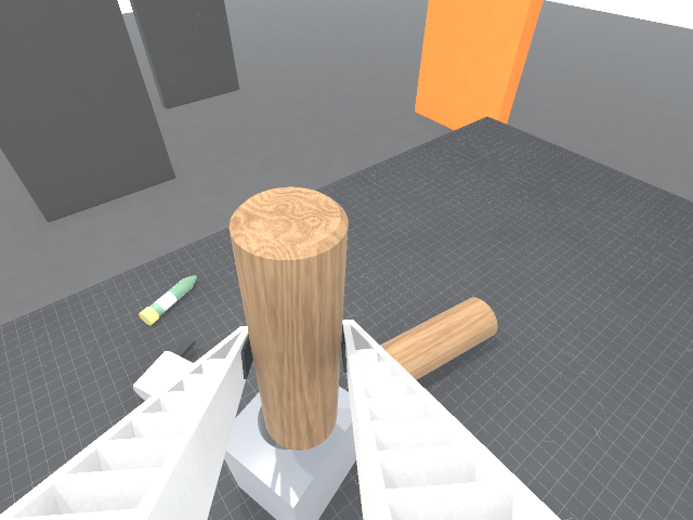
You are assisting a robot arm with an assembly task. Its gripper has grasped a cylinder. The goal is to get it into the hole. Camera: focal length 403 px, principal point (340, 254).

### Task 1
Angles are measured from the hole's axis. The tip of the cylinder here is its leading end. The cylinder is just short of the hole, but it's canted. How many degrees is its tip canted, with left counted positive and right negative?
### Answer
+3°
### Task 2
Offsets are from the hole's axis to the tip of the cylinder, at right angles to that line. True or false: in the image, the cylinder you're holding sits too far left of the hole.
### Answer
False
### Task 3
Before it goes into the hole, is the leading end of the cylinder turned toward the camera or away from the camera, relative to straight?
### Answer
toward
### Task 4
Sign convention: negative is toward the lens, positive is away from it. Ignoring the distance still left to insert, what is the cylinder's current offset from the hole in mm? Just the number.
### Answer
-11
